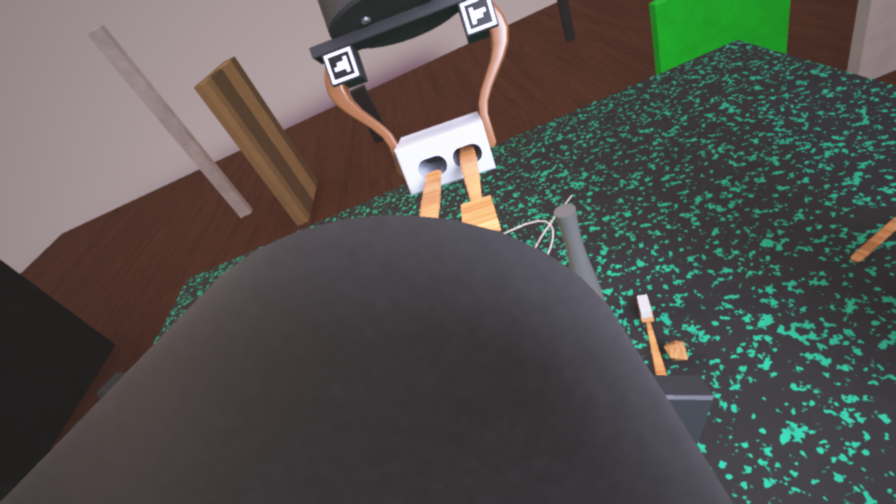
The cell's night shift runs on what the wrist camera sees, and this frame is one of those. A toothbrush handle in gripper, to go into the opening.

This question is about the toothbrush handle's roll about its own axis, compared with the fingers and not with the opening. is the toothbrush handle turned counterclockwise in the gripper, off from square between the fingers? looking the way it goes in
yes

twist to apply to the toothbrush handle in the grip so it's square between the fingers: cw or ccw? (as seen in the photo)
cw

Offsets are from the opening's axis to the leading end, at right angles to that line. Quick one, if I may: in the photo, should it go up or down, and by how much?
Up, 2.9 mm

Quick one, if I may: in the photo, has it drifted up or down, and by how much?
Down, 2.9 mm

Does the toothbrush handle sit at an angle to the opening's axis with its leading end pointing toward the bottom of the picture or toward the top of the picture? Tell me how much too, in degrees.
0°
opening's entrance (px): x=432, y=167
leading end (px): x=433, y=172
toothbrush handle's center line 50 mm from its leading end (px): x=430, y=202

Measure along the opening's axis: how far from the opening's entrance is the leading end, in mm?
Hard to tell from nearly end-on: about 0 to 13 mm. A look from the side would settle it.
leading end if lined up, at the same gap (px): x=432, y=167
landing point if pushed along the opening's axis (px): x=433, y=172
